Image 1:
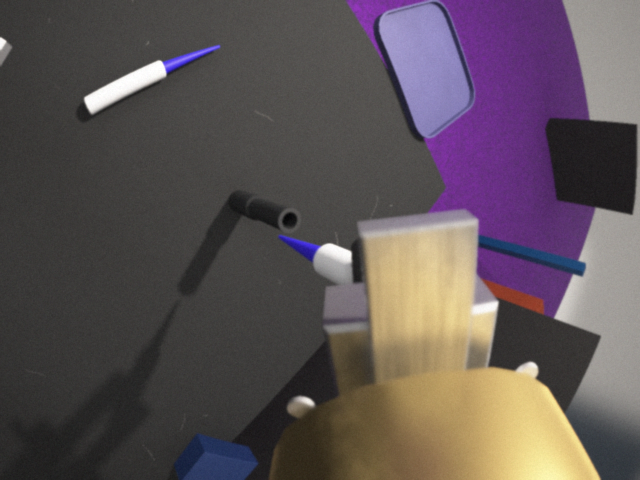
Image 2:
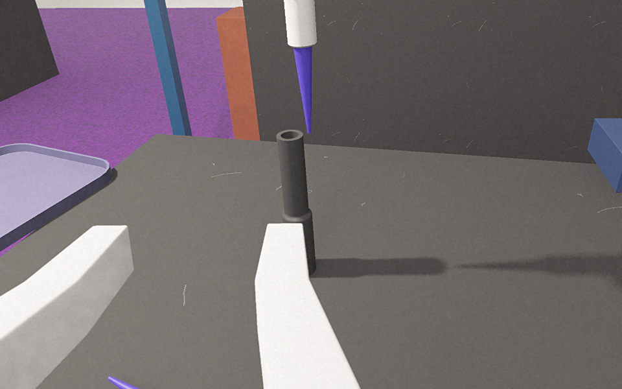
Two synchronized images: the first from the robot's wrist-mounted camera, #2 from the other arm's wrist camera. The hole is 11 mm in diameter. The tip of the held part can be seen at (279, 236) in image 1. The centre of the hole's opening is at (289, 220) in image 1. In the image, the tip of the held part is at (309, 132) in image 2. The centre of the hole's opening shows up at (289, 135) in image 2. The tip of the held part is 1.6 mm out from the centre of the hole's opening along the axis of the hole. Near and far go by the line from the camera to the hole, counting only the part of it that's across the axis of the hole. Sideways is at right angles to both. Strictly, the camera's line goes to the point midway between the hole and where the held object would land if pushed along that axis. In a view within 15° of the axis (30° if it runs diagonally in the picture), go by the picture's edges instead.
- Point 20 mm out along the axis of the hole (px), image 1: (305, 226)
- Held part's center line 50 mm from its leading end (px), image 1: (322, 257)
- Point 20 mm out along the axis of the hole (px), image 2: (286, 103)
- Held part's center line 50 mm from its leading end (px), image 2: (303, 49)
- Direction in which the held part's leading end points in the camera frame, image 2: [0.06, 0.85, 0.52]
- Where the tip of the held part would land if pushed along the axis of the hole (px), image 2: (309, 135)
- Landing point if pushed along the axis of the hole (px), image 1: (278, 236)

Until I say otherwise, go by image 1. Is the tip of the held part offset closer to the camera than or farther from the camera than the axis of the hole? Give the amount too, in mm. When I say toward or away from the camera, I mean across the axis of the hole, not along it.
Closer, 2.9 mm

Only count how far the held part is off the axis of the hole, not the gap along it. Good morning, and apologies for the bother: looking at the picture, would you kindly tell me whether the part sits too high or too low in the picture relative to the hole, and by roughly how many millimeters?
Too low, by 12.0 mm

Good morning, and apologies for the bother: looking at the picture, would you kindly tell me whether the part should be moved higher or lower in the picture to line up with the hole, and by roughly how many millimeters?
Higher, by 12.0 mm

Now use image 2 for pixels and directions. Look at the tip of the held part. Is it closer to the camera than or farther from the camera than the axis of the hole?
Closer

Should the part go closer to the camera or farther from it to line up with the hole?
Farther
